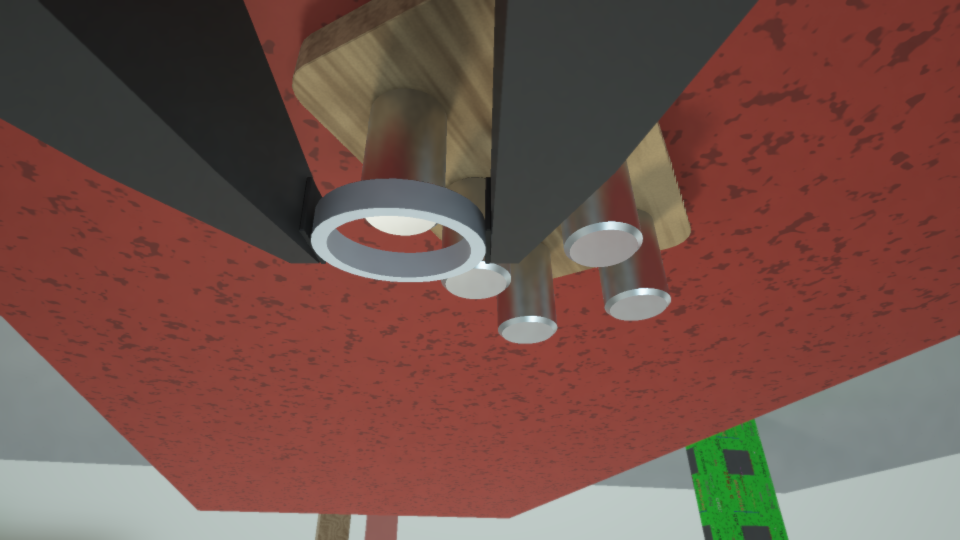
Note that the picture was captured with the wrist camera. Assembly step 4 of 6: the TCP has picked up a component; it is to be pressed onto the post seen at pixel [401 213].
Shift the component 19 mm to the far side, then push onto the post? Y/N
No. Swing the component's rear end 9 degrees to the near side, pivoting on its leading end. Then make that move, and slide it straight on.
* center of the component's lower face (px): [401, 223]
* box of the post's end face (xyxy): [363, 189, 438, 235]
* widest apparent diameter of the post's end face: 75 px
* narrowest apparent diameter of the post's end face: 45 px
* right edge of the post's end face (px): [438, 217]
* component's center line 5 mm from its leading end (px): [400, 241]
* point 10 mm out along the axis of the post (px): [398, 242]
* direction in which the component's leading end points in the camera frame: [0.00, -0.92, 0.39]
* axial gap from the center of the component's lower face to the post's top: 18 mm
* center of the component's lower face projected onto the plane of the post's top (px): [406, 169]
